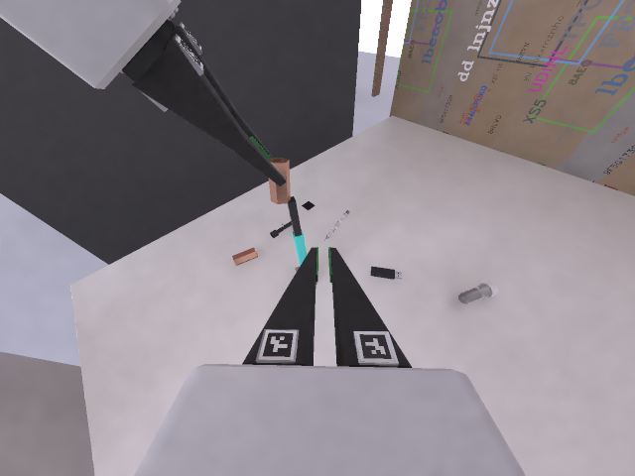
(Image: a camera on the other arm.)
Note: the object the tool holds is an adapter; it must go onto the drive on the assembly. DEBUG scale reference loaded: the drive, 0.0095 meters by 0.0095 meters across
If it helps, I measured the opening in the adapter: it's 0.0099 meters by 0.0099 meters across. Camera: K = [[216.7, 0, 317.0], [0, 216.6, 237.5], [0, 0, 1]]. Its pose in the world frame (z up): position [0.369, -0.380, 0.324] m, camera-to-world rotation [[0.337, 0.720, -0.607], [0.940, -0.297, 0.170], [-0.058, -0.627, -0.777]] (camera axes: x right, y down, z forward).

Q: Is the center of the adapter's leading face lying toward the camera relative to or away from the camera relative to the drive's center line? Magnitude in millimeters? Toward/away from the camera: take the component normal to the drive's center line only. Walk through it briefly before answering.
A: Bottom at x=280, y=200, drive at x=290, y=199
Gap along the axis ≈ 3.9 mm
Pushed straight on, it lands at x=281, y=203
Its miss has a component of 1.3 px toward the camera
Scale that way ≈ 0.58 px/mm
Offset = 1.3 / 0.58 = 2.2 mm
=> 2.2 mm toward

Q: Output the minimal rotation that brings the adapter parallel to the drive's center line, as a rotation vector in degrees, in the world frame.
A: [11, 13, 0]

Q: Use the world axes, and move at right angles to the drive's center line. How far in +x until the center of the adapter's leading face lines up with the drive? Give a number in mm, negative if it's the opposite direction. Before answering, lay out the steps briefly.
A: Move right ≈ 11.2 mm, along [0.11, 0.99, 0.00]
Move away from the camera ≈ 2.2 mm, along [-0.99, 0.11, 0.00]
x: 11.2 × 0.11 + 2.2 × -0.99 = -0.9 mm
=> -0.9

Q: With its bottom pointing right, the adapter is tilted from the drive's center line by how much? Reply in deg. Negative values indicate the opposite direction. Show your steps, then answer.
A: Bottom at x=280, y=200
30 mm back along its center line: x=279, y=173
If it were straight, that would be at x=275, y=177
The difference has a component of 4.6 px right
At about 0.99 px/mm, that's 4.6 / 0.99 = 4.6 mm
Its upper end leans asin(4.6 / 30) = 9° that way, so its bottom points left
=> -9

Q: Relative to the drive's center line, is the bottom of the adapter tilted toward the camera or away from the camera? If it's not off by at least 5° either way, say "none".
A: Toward

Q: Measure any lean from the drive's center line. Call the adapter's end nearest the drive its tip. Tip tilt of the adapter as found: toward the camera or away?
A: As found, the tip is tilted 15° toward the camera.

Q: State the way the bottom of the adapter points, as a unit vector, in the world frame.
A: [0.23, -0.18, -0.96]

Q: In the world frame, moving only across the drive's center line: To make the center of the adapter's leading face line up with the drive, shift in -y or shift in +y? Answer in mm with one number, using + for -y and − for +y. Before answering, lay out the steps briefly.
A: Move right ≈ 11.2 mm, along [0.11, 0.99, 0.00]
Move away from the camera ≈ 2.2 mm, along [-0.99, 0.11, 0.00]
y: 11.2 × 0.99 + 2.2 × 0.11 = 11.3 mm
=> -11.3

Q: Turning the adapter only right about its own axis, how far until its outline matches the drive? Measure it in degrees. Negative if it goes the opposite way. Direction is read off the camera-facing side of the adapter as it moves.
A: 0

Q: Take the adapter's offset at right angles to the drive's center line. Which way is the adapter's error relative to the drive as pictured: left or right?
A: Left

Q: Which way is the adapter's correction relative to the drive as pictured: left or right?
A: Right

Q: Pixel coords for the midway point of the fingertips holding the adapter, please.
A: x=279, y=175

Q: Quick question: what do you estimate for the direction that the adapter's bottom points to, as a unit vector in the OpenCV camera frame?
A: [-0.04, 0.82, 0.57]
